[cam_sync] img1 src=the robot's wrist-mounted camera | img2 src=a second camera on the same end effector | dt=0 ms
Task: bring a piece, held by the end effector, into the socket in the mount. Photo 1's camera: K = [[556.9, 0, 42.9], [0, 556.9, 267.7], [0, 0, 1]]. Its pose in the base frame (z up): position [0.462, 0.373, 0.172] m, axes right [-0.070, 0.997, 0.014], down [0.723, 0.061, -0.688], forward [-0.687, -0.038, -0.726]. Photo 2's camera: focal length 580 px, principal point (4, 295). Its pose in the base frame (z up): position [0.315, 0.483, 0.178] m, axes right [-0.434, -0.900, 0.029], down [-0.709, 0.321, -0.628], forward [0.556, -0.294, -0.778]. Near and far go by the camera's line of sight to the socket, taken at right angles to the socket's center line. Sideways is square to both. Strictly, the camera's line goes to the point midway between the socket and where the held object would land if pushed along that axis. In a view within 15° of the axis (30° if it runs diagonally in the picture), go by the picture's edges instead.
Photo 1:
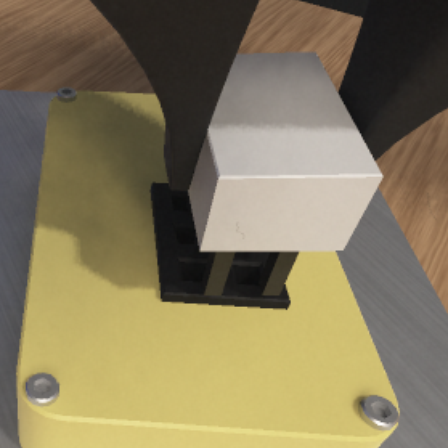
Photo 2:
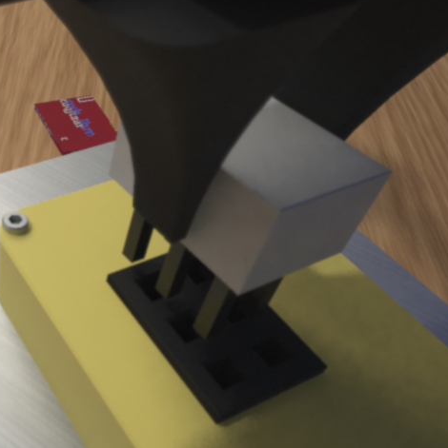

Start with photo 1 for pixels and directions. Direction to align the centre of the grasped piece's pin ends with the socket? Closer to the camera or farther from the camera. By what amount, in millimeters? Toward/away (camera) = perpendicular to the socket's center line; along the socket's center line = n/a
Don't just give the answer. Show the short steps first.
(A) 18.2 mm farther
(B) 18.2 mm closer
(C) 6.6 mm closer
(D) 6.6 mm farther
Photo 1: lower end at (229, 246), socket at (214, 235)
Photo 2: lower end at (189, 282), socket at (212, 316)
Let g be the gap along the axis, d the offset away from photo 1's camera, and s the offset to the right in photo 1
s ≈ 4.1 mm
In photo 1 it looks -1.6 mm out along the axis: 0.76 g + 0.65 d - 0.01 s = -1.6
In photo 2 it looks 4.5 mm out along the axis: 0.67 g - 0.59 d - 0.45 s = 4.5
Solving: g = 3.6 mm, d = -6.6 mm
So: D
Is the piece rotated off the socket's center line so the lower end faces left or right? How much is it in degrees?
2° right
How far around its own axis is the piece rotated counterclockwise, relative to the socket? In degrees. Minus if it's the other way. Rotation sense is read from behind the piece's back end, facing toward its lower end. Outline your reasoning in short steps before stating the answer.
Across its lower end, its midline runs from (194, 247) to (265, 246)
Matched to the socket, that would run from (194, 246) to (265, 247)
So it's rolled about 2° counterclockwise
So: +2
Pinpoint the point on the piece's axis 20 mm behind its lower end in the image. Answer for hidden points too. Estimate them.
(250, 179)
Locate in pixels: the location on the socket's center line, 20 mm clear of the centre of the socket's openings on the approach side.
(236, 167)
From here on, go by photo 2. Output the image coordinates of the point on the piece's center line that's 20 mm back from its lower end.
(219, 208)
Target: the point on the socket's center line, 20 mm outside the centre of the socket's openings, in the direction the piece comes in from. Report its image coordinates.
(245, 252)
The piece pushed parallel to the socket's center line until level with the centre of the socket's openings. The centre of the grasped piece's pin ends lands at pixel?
(184, 293)
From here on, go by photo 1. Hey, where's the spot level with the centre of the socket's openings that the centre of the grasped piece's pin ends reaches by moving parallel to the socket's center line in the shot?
(225, 258)
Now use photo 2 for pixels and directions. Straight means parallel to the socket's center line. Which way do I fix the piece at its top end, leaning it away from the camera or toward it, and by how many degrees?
Toward the camera, 5°
